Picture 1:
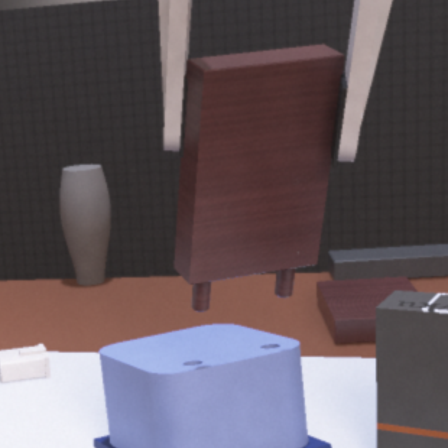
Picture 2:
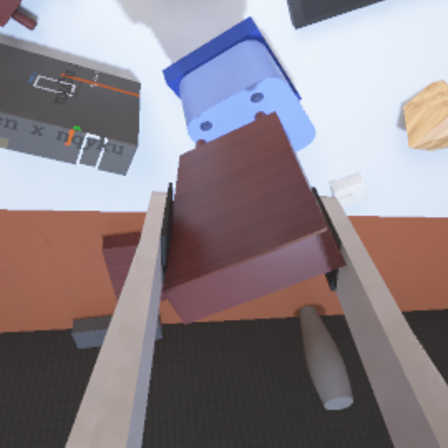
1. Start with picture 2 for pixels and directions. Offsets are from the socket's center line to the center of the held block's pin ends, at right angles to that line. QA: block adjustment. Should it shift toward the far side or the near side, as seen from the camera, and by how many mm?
Far side, 7.2 mm
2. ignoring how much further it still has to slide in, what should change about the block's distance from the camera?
make it farther
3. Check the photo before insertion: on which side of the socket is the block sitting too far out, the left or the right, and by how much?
The left, 2.9 mm
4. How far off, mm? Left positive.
2.9 mm
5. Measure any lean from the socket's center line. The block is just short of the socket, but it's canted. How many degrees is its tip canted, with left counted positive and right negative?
-4°
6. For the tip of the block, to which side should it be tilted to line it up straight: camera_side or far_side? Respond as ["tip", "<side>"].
["tip", "camera_side"]
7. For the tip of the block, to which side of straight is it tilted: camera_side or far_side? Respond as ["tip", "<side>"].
["tip", "far_side"]
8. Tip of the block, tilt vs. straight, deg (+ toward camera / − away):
-21°
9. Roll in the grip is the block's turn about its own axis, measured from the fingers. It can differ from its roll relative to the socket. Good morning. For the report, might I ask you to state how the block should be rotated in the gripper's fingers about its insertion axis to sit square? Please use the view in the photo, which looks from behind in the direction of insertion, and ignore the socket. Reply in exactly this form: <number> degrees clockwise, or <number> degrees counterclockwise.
28 degrees clockwise
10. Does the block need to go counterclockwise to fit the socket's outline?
Yes
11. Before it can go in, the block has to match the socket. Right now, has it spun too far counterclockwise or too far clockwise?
clockwise
